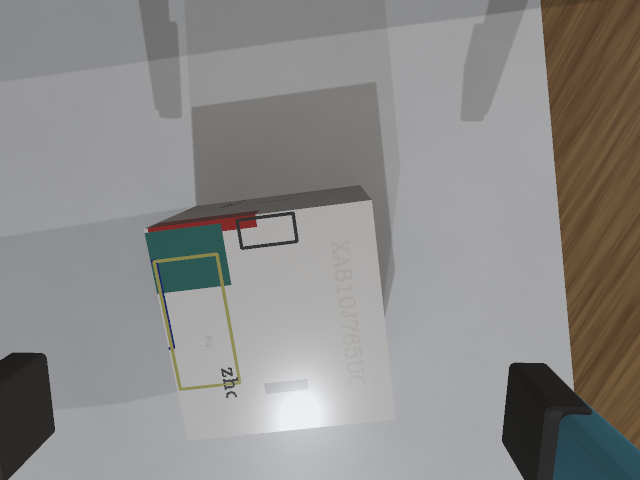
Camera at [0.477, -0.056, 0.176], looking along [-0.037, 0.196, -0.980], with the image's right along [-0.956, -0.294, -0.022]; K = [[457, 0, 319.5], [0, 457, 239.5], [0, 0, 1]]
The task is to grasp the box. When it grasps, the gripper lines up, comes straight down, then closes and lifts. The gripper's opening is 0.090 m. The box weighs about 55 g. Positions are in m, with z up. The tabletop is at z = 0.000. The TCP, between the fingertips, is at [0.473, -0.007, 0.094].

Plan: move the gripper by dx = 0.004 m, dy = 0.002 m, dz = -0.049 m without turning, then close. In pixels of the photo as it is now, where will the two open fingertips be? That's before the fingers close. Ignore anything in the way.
[134, 310] and [430, 316]

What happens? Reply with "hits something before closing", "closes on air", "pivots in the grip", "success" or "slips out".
success

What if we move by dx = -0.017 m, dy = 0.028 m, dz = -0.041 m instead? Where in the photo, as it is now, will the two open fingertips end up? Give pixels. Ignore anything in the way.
[170, 417] and [471, 424]
